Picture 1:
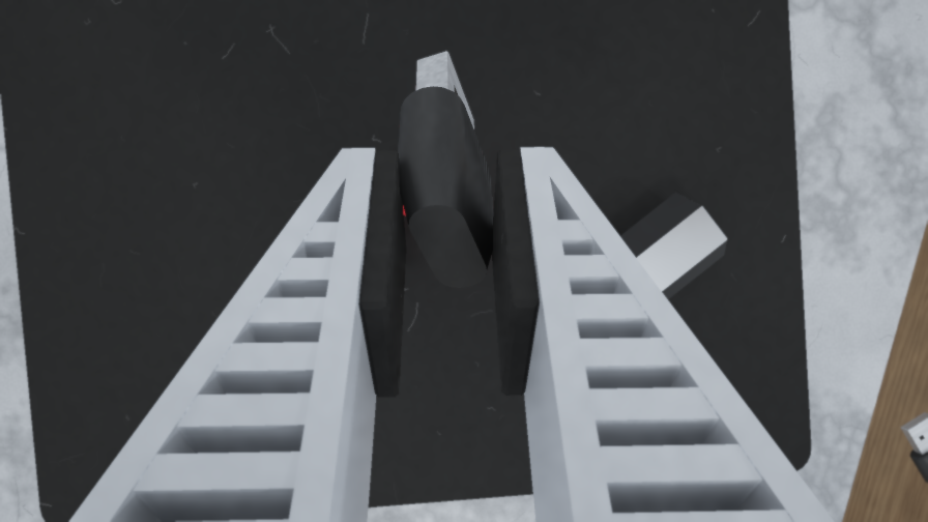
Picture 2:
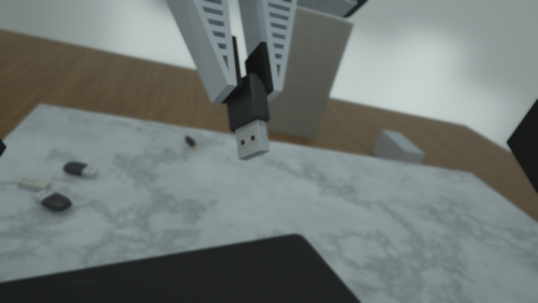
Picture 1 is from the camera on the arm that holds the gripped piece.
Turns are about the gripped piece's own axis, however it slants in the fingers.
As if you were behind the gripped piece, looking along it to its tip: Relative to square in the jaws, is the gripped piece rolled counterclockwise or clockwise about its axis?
counterclockwise
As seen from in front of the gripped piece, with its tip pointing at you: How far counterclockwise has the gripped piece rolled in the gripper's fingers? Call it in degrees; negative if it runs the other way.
-18
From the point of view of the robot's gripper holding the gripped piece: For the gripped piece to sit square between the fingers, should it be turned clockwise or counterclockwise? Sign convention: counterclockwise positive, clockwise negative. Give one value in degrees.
-18
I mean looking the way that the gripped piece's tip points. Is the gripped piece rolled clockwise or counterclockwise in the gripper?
counterclockwise
